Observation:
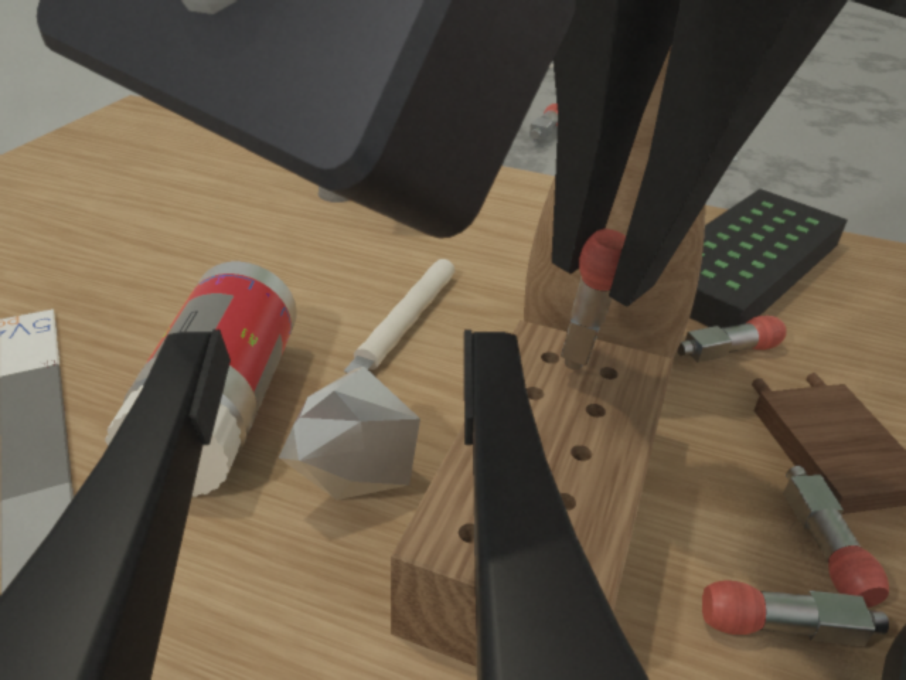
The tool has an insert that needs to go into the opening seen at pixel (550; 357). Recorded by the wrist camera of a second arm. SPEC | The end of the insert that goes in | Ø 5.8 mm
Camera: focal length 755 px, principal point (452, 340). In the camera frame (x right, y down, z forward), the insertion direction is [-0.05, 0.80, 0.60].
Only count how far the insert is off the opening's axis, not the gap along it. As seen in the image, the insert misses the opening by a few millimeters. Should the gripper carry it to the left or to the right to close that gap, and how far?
To the left, 7 mm

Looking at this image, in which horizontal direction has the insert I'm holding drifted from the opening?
To the right.

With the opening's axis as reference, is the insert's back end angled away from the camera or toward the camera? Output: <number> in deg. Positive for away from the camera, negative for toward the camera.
-3.9

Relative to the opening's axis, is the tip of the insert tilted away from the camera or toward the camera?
away

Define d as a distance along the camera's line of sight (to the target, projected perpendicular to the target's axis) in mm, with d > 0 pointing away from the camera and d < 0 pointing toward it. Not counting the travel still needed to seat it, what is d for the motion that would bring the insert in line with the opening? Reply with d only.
7

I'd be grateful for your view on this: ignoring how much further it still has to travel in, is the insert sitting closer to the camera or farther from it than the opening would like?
closer

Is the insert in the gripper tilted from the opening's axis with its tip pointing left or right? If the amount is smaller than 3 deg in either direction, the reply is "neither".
left

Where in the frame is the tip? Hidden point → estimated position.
(573, 363)

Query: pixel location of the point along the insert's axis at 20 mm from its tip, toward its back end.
(588, 314)

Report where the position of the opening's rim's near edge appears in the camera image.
(549, 363)

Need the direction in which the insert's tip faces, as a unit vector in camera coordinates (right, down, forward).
[-0.12, 0.74, 0.66]

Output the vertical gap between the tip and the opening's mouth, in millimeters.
5

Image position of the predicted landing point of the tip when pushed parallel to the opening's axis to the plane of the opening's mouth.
(571, 375)

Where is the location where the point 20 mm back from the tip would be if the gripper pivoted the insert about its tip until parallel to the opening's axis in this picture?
(583, 310)

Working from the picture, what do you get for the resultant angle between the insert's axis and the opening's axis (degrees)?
6.3
